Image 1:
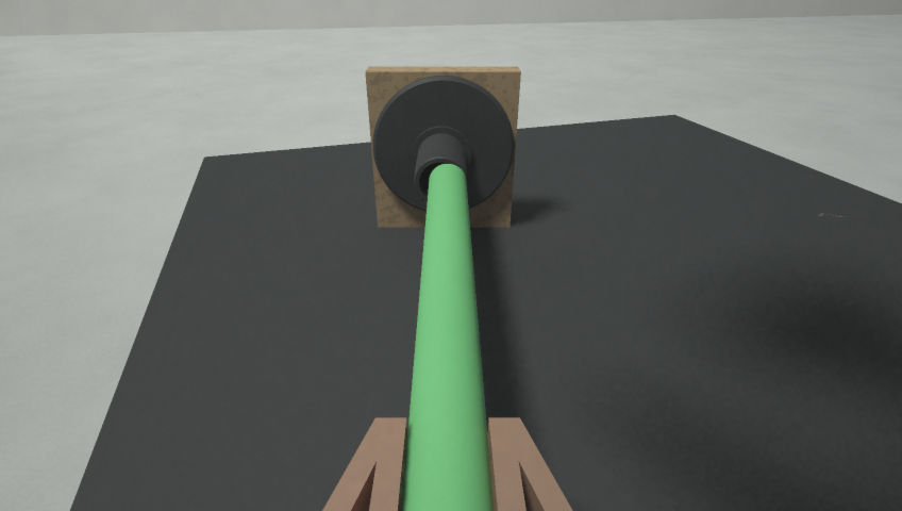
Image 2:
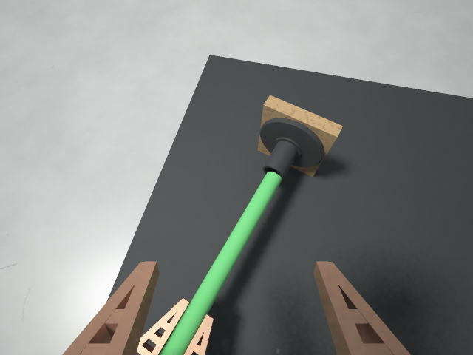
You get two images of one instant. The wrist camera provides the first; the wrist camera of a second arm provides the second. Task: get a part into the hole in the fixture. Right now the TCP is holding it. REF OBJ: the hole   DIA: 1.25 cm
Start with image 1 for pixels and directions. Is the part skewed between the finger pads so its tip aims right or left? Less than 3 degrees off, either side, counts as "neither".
neither
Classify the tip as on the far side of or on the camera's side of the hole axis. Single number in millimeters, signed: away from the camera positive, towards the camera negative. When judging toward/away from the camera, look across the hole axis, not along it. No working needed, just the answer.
-1
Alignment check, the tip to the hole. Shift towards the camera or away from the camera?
away
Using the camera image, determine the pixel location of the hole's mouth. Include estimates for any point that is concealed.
(440, 182)
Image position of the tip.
(447, 181)
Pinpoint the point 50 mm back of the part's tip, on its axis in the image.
(447, 279)
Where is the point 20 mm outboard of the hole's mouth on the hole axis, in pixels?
(439, 213)
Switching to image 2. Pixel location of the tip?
(274, 176)
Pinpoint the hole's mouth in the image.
(272, 173)
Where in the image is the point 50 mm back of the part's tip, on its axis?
(235, 244)
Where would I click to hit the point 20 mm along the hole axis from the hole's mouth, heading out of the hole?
(258, 198)
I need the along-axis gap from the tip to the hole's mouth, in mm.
2 mm
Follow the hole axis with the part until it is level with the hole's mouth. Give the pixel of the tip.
(275, 173)
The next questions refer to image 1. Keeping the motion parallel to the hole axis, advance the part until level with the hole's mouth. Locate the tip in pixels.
(447, 178)
